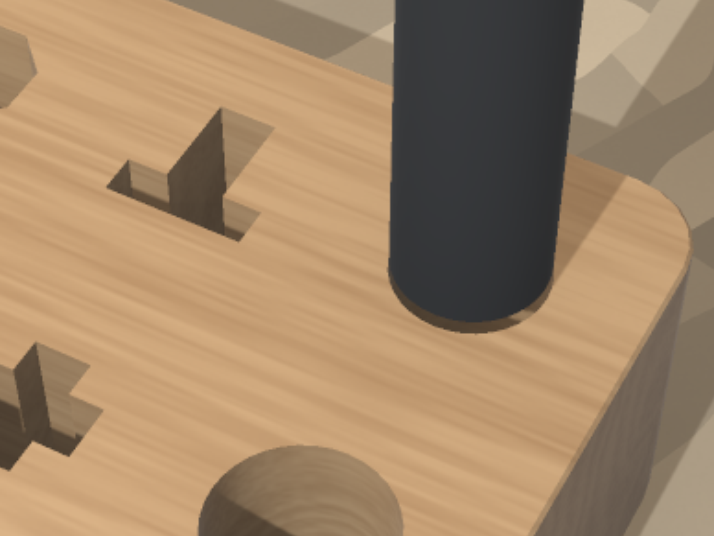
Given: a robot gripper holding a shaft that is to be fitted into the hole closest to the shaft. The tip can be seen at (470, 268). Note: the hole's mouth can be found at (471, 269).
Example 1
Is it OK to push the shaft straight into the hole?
Yes. It's lined up and straight, so slide it straight in.
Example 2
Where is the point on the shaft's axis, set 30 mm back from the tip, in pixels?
(483, 81)
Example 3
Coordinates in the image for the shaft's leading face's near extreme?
(467, 319)
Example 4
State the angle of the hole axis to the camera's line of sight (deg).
41 degrees
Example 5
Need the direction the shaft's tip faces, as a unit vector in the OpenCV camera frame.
[-0.03, 0.59, 0.80]
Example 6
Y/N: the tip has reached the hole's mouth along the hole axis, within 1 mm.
yes
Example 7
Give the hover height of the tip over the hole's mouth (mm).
0 mm
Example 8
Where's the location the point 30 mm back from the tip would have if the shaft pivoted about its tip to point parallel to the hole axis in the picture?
(483, 81)
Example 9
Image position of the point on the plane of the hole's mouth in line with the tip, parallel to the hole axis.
(470, 269)
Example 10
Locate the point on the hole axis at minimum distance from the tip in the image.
(471, 268)
